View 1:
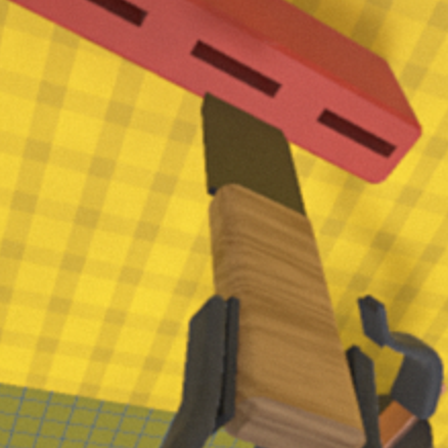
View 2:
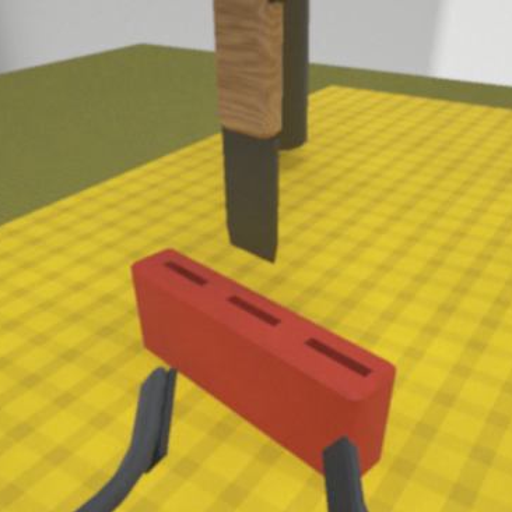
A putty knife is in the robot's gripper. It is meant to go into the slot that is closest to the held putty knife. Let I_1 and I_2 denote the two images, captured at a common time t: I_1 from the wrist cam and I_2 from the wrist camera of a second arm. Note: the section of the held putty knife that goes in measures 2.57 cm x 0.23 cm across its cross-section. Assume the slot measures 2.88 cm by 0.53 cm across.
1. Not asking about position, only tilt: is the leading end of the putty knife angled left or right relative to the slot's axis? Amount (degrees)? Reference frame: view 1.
0 degrees

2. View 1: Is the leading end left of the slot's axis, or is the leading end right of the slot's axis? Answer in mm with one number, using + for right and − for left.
0.0
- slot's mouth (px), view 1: [236, 69]
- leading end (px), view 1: [243, 112]
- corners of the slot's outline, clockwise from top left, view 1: [198, 38], [282, 84], [273, 98], [189, 54]
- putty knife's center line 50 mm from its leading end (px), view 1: [261, 223]
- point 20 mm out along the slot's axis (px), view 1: [242, 101]
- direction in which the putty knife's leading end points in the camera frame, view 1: [-0.12, -0.60, 0.79]
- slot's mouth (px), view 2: [252, 310]
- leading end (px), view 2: [251, 253]
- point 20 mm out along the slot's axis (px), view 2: [252, 267]
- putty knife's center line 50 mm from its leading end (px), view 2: [249, 119]
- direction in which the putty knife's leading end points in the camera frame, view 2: [0.01, 0.80, 0.60]
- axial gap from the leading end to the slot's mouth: 26.3 mm
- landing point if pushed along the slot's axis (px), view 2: [252, 310]
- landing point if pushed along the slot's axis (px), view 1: [236, 69]

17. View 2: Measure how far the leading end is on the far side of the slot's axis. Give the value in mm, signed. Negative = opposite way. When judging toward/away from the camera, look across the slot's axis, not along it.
0.0
